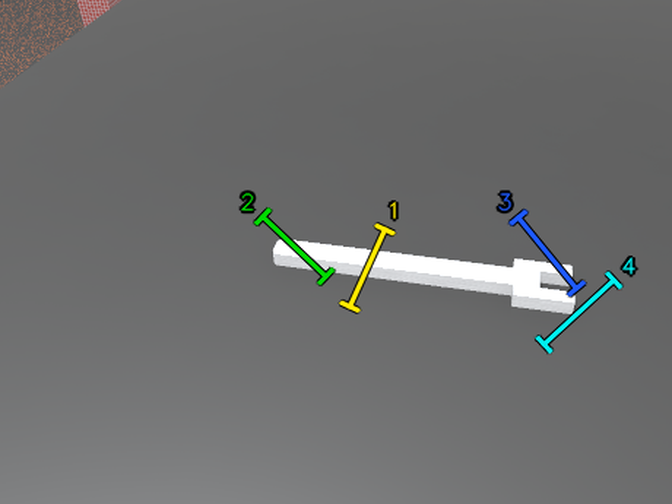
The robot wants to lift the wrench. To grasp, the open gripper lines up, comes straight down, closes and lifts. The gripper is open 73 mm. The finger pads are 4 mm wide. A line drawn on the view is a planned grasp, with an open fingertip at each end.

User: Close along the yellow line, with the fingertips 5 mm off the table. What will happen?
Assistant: It's held firmly, and lifts cleanly.
